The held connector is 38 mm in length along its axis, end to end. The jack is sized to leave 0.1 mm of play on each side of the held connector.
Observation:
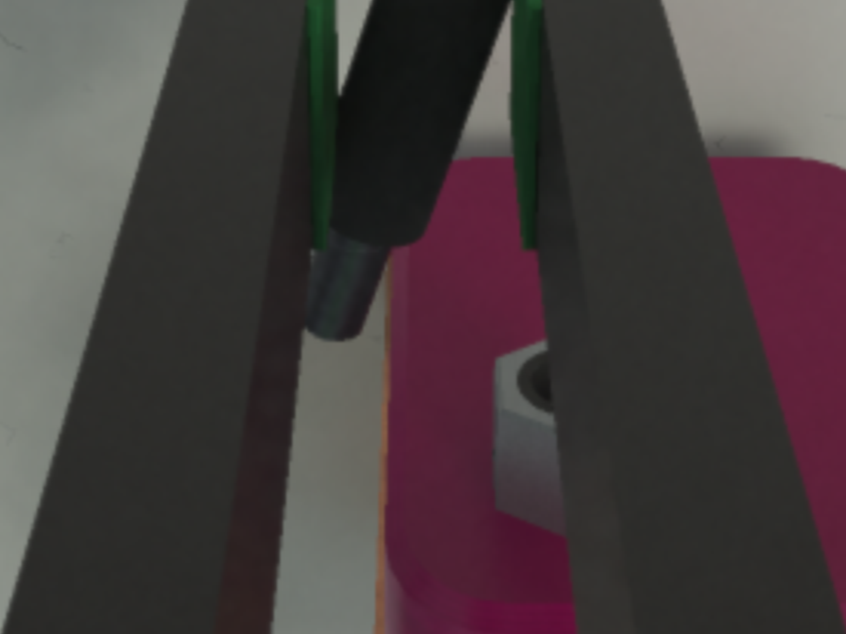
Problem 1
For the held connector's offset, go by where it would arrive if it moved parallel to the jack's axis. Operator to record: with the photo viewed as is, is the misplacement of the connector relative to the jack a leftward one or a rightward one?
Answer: Leftward
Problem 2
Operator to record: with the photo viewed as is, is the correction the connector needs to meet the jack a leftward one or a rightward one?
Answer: Rightward
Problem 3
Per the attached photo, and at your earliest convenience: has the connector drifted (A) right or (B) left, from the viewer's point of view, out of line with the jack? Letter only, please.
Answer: B
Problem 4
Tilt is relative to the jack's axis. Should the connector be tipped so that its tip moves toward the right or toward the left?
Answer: Its tip should move toward the right.
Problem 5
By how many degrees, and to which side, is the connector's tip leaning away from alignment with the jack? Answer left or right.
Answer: 18 degrees, left
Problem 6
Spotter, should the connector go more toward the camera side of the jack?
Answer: Yes
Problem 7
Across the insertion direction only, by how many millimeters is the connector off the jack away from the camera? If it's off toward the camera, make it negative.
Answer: +4 mm
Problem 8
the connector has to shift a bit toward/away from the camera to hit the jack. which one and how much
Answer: toward, 4 mm
